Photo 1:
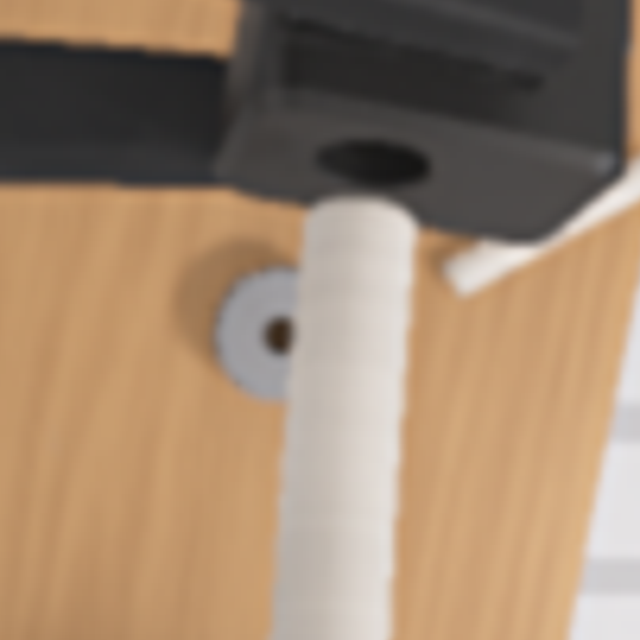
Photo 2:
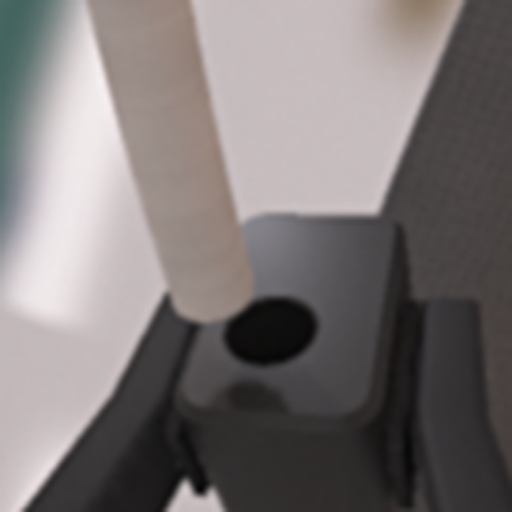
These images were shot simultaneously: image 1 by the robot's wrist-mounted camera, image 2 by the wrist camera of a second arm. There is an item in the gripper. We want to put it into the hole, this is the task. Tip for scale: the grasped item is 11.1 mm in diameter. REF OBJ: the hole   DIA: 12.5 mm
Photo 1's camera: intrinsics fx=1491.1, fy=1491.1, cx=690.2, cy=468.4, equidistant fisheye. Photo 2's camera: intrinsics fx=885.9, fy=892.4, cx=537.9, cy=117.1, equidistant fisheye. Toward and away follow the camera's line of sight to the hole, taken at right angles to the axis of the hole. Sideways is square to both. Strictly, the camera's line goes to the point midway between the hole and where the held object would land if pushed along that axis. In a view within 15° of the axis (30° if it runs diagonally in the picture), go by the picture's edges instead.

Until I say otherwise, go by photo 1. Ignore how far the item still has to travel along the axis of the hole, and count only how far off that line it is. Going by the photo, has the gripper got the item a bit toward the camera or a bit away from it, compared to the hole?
A bit toward the camera, 5.9 mm.
